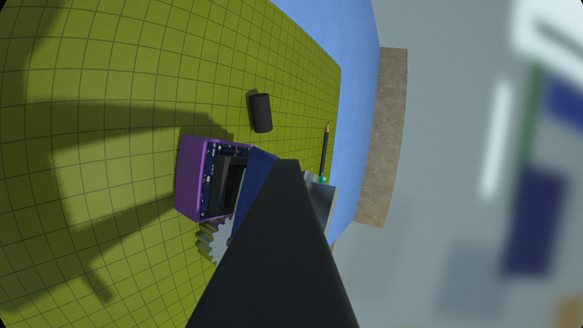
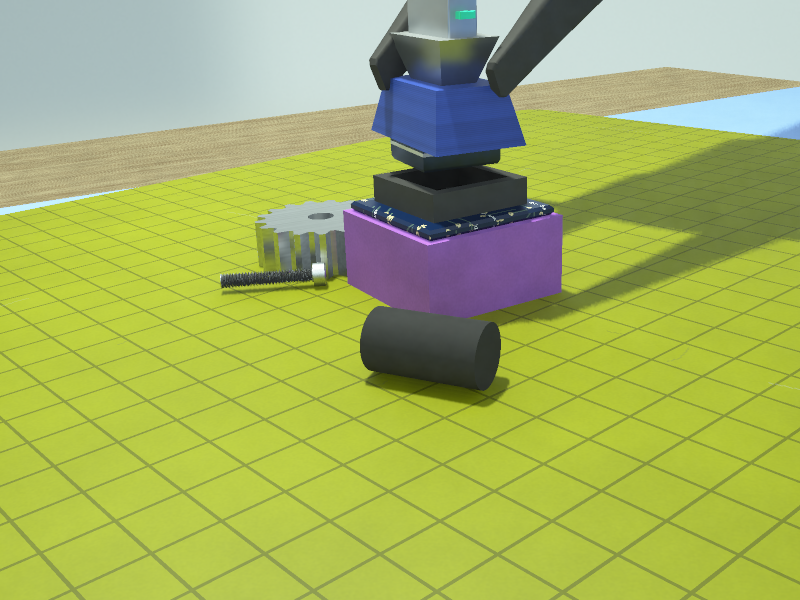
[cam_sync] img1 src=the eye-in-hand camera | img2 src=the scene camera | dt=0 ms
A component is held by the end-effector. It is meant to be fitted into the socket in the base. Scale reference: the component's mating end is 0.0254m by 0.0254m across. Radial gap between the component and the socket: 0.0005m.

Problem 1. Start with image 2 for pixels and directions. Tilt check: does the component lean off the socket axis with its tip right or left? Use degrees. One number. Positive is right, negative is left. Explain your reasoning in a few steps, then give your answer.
Tip at x=444, y=160
30 mm back along its center line: x=442, y=61
If it were straight, that would be at x=442, y=61
The difference has a component of 0.0 px right
At about 3.35 px/mm, that's 0.0 / 3.35 = 0.0 mm
Its back end leans asin(0.0 / 30) = 0° that way
So: 0

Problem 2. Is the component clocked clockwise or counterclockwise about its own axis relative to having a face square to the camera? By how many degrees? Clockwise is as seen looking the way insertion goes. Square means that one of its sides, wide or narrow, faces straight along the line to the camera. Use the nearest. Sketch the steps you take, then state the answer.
Across its tip, its midline runs from x=408, y=165 to x=479, y=156
Square to the camera, that would run from x=405, y=162 to x=483, y=159
So it's rolled about 25° counterclockwise
So: 25 degrees counterclockwise

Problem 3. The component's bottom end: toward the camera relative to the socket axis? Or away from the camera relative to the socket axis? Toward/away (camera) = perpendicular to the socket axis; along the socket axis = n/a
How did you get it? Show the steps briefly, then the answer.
Image 2: tip at x=444, y=160, socket at x=448, y=176
Image 1: tip at x=246, y=190, socket at x=241, y=185
Let g be the gap along the axis, d the offset away from image 2's camera, and s the offset to the right in image 2
s ≈ -1.1 mm
In image 2 it looks 4.7 mm out along the axis: 0.97 g + 0.22 d = 4.7
In image 1 it looks 1.9 mm across the axis (down is positive): 0.95 d - 0.32 s = 1.9
Solving: g = 4.5 mm, d = 1.6 mm
So: away

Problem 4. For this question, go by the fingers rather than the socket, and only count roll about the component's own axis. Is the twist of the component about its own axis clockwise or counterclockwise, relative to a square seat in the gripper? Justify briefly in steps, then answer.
Across its tip, its midline runs from x=408, y=165 to x=479, y=156
Square in the fingers, that would run from x=422, y=168 to x=465, y=153
So it's rolled about 32° clockwise
So: clockwise

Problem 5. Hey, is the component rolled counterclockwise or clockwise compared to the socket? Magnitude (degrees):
9 degrees clockwise
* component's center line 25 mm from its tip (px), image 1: x=281, y=202
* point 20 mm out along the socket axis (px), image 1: x=267, y=194
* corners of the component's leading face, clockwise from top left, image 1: x=238, y=167, x=262, y=174, x=253, y=209, x=228, y=209
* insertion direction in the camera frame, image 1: [-0.88, -0.18, 0.44]
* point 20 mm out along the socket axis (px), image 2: x=447, y=111
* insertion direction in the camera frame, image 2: [0.04, 0.94, 0.35]
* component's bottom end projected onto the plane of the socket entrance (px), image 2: x=445, y=174
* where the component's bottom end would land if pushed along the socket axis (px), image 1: x=240, y=188
